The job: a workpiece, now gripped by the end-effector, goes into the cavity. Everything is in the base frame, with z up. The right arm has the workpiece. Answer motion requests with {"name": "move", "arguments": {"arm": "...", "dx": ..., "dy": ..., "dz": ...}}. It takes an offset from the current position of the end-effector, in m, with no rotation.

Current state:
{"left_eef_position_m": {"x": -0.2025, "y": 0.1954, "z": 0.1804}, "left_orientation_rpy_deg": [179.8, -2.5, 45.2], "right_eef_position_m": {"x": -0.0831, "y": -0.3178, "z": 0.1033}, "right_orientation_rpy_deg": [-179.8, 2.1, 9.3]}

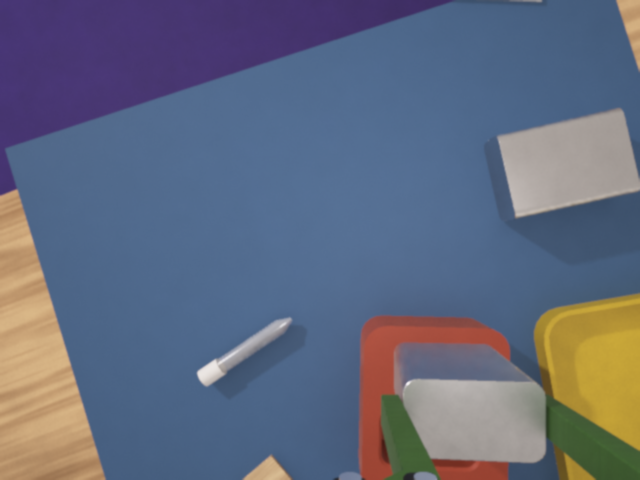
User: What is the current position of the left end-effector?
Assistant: {"x": -0.2025, "y": 0.1954, "z": 0.1804}
